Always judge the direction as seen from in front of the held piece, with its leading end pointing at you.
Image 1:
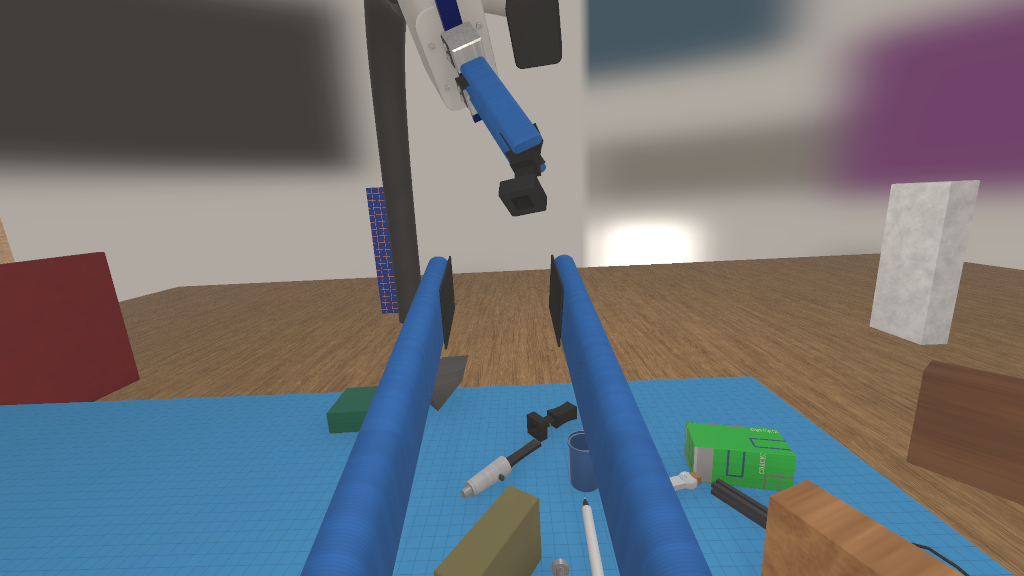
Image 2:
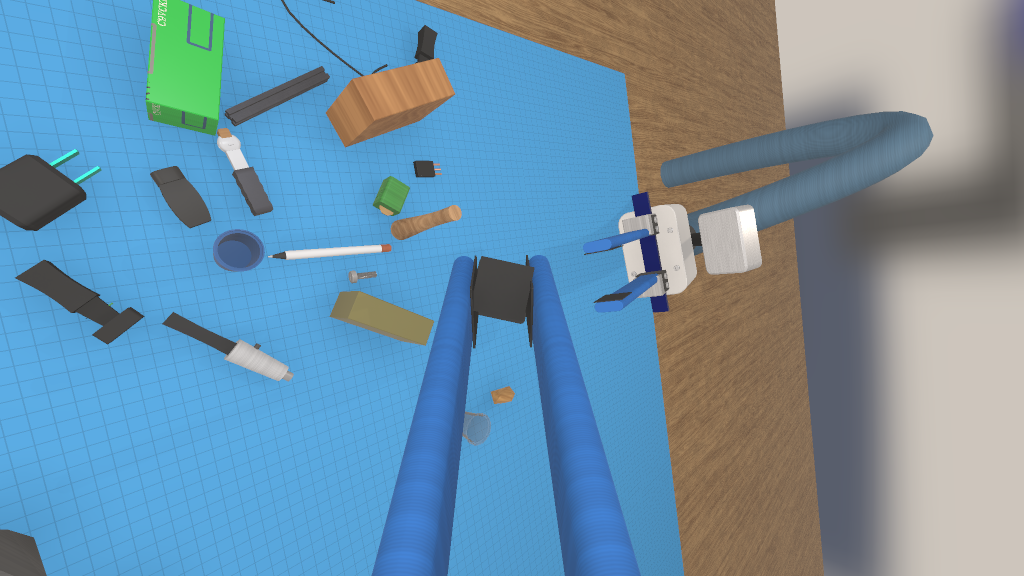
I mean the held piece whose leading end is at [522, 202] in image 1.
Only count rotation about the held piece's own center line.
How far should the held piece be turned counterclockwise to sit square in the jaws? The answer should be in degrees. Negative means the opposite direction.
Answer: -13
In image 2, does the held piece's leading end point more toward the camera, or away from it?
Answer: Away
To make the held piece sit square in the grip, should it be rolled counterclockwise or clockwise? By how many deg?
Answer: Clockwise, 13°
